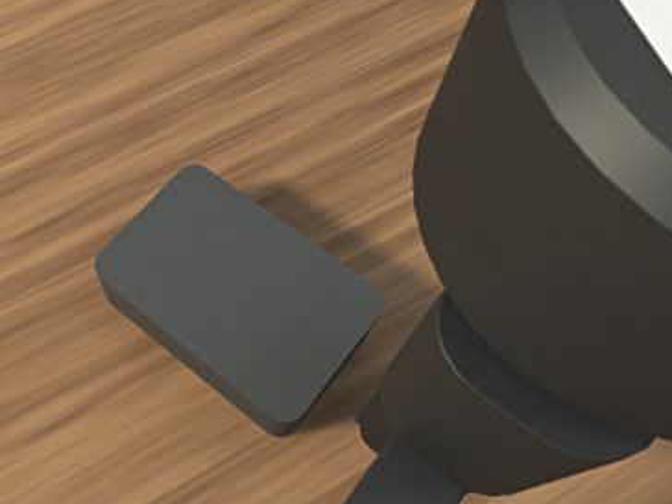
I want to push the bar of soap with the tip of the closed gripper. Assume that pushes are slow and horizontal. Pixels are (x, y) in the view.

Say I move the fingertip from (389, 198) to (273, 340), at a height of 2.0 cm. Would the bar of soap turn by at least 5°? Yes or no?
Yes
